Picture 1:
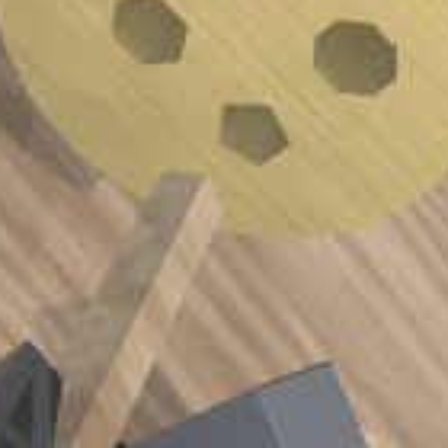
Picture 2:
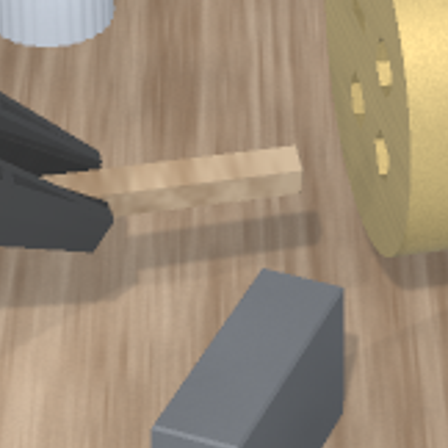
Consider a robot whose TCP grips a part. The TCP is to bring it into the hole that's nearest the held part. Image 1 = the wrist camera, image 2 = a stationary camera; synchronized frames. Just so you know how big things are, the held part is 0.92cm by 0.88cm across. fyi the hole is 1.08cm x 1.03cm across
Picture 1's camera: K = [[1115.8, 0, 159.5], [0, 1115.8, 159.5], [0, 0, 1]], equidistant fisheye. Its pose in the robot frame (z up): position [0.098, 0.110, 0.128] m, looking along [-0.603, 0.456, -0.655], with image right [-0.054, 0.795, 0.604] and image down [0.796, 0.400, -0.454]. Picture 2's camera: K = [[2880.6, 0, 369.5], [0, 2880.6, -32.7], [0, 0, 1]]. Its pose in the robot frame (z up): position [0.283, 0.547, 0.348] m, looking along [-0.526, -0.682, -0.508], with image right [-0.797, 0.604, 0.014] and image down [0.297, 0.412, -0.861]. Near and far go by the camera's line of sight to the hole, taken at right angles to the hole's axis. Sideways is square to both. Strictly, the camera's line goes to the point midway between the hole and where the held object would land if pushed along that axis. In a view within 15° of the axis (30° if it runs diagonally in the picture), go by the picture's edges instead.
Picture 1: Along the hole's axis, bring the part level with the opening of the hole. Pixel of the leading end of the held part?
[228, 127]
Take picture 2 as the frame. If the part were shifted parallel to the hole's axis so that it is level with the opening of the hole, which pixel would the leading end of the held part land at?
[378, 158]
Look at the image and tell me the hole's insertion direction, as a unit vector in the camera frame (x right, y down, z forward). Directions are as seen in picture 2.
[0.97, -0.11, 0.21]
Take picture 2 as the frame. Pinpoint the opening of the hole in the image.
[382, 156]
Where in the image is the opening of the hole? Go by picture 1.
[252, 132]
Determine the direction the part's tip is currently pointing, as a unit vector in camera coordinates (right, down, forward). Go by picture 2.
[0.96, -0.10, 0.25]
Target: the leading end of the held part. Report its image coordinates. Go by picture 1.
[188, 196]
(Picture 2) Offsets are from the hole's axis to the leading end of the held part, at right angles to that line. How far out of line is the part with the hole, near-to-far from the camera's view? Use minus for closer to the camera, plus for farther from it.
+3.4 mm
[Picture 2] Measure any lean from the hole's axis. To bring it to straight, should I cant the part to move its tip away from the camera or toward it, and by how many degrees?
Tip toward the camera, 3°
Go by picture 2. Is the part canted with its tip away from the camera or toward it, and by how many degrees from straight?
Tip away from the camera, 3°
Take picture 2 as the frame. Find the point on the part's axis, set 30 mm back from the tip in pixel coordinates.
[143, 188]
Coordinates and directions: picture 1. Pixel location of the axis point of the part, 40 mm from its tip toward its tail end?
[69, 431]
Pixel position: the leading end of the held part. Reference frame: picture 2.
[297, 168]
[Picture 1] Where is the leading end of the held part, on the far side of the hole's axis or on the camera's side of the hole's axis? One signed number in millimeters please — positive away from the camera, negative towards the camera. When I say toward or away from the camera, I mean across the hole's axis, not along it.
1.3
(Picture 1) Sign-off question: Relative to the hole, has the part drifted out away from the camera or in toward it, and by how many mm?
Out away from the camera, 1.3 mm
